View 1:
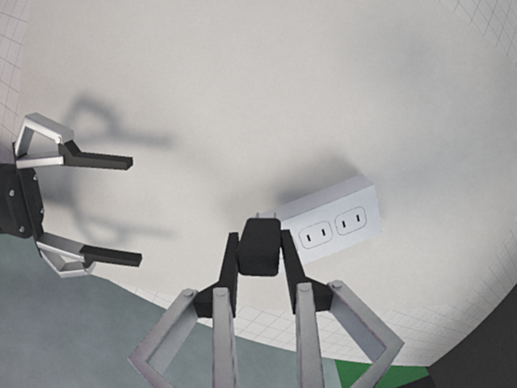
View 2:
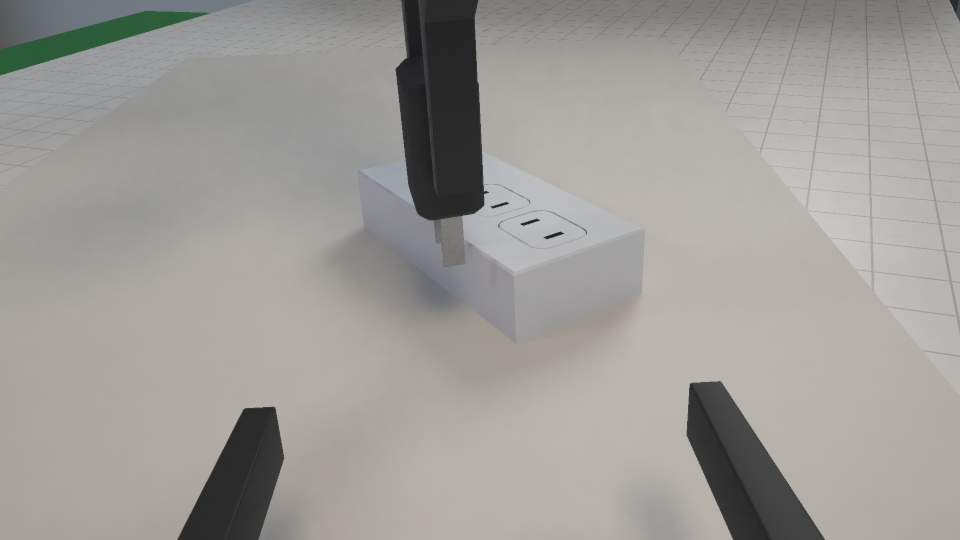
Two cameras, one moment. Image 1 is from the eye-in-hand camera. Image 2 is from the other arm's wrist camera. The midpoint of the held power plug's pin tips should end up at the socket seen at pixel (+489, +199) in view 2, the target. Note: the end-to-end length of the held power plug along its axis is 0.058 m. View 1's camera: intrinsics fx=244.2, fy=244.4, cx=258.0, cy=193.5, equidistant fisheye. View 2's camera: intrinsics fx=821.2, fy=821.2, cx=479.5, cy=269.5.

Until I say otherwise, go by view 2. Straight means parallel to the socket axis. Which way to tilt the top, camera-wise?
Away from the camera.
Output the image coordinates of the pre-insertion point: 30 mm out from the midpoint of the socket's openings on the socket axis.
[485, 114]
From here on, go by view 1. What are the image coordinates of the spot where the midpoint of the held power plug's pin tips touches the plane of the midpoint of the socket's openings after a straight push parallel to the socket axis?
[266, 215]
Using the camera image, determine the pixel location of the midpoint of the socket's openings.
[316, 235]
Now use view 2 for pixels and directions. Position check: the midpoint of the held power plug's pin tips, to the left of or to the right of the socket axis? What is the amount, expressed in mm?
Left, 13.5 mm
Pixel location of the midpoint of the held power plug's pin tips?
[450, 252]
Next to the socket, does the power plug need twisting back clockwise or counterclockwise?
counterclockwise
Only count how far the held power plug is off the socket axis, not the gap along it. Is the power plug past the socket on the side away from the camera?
No
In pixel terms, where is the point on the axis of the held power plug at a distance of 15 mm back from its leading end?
[446, 210]
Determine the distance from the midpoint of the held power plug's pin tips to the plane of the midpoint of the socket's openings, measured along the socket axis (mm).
1.2 mm
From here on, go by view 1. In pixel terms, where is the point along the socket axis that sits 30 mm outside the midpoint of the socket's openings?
[325, 258]
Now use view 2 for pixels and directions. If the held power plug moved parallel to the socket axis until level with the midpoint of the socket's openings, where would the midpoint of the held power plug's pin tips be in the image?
[450, 256]
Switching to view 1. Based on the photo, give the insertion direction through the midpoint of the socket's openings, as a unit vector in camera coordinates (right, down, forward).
[-0.03, -0.40, 0.91]
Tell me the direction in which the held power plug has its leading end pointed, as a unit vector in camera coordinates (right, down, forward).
[0.12, -0.38, 0.92]
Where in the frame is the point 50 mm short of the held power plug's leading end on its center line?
[258, 257]
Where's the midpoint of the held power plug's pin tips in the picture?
[266, 216]
